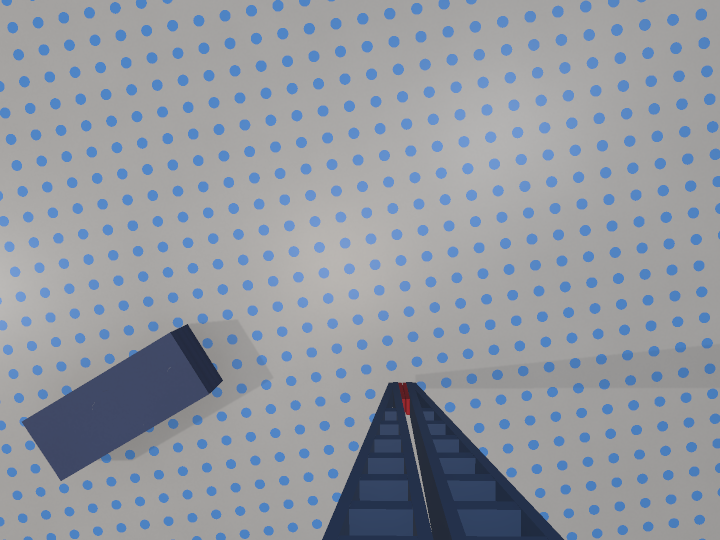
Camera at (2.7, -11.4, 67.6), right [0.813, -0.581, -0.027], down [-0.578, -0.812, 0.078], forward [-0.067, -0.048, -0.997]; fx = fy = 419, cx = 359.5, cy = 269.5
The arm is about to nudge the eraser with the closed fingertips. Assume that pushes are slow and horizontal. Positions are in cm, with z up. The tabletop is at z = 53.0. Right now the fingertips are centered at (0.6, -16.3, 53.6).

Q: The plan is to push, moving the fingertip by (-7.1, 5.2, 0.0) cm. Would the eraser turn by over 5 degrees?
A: Yes

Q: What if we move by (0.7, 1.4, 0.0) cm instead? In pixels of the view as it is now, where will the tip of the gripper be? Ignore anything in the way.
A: (396, 345)

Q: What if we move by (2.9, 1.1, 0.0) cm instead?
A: (452, 314)

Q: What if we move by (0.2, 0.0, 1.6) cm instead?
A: (410, 404)

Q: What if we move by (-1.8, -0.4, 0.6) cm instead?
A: (365, 435)
